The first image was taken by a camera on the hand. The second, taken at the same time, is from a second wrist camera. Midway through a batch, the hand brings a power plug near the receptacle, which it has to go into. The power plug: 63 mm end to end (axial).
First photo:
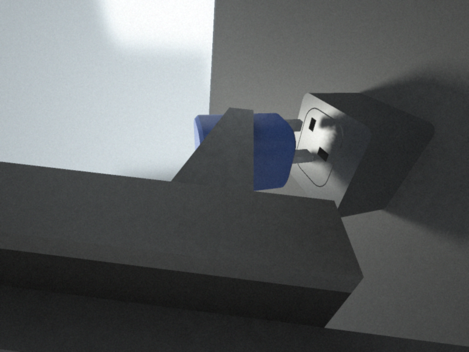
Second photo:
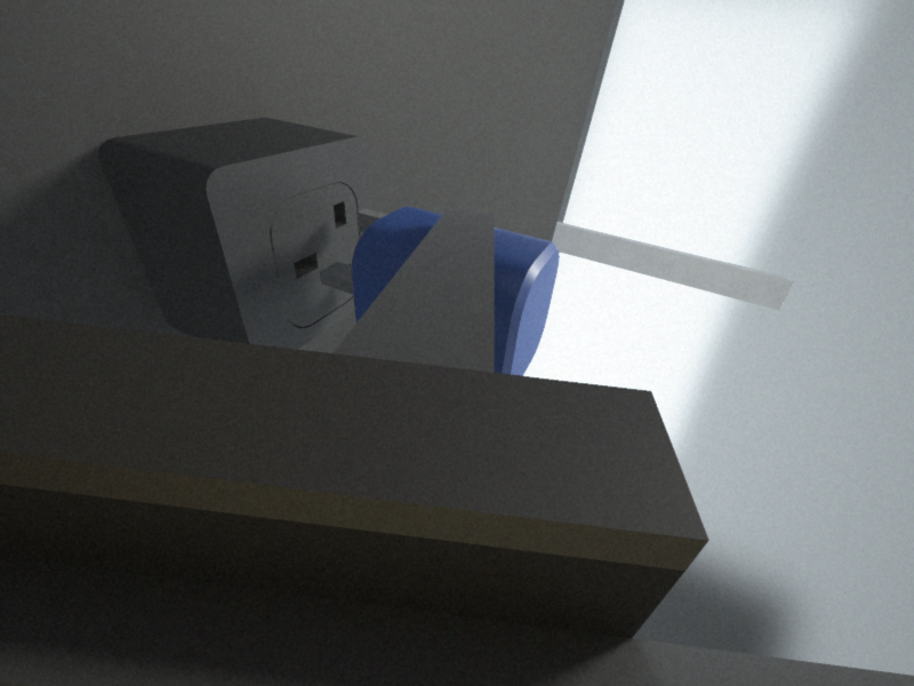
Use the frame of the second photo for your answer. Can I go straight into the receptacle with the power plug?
Yes. It's lined up and straight, so push it straight in.
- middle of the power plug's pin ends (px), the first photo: [303, 148]
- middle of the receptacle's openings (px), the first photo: [315, 147]
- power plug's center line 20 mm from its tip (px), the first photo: [273, 151]
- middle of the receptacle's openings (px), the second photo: [323, 257]
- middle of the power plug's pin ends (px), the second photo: [344, 262]
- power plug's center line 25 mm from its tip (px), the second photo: [412, 284]
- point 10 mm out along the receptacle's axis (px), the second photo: [348, 265]
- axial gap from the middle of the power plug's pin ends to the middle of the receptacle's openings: 8.1 mm
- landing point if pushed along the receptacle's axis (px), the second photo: [324, 256]
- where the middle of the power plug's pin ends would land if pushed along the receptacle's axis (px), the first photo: [315, 147]

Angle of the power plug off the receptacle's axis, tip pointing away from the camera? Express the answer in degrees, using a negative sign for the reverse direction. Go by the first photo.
-1.2
